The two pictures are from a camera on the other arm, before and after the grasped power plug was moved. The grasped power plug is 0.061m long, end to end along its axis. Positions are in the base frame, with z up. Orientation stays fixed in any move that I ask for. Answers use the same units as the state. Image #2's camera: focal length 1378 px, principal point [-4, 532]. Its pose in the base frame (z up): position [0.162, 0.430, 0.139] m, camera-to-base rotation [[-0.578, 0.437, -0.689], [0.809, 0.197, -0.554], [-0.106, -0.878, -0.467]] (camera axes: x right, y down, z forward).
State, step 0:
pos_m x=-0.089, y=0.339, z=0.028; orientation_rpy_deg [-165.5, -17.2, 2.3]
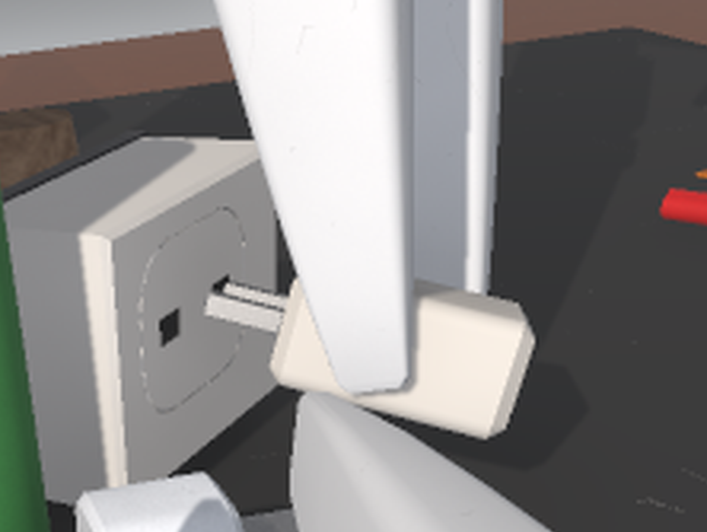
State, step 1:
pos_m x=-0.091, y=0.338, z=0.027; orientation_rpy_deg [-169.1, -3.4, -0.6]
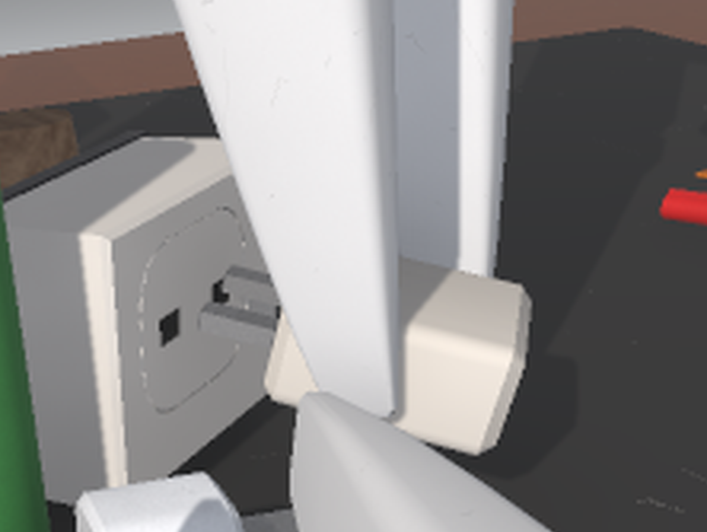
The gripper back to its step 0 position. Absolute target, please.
x=-0.089, y=0.339, z=0.028
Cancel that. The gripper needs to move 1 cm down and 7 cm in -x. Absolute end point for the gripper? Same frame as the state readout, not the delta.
x=-0.161, y=0.338, z=0.017
